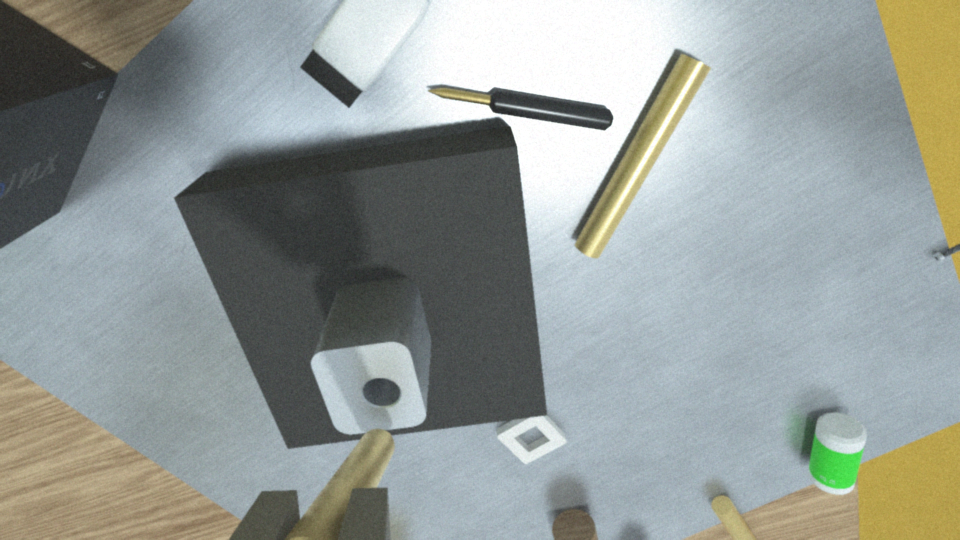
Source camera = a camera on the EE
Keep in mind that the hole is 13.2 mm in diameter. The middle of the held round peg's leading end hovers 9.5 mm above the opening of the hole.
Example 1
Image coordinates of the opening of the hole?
[381, 393]

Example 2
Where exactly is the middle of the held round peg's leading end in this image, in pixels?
[377, 446]

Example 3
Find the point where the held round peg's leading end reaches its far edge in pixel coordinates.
[372, 463]

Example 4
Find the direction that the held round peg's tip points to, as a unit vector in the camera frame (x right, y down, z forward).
[-0.02, 0.05, 1.00]

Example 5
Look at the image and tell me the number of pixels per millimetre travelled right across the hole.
2.9

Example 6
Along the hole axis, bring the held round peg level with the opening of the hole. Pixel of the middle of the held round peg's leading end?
[380, 426]

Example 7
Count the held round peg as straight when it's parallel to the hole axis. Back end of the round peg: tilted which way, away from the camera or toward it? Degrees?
Toward the camera, 32°

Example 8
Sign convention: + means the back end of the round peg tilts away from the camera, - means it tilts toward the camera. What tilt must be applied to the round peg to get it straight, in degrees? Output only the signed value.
+32

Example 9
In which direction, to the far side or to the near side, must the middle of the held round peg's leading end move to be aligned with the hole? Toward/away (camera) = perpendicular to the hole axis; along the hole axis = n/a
near side

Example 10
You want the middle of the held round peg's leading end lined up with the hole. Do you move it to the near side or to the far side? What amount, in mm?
near side, 16 mm

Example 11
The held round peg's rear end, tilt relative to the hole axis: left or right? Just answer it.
left

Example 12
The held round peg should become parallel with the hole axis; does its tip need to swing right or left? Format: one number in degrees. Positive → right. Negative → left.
-7
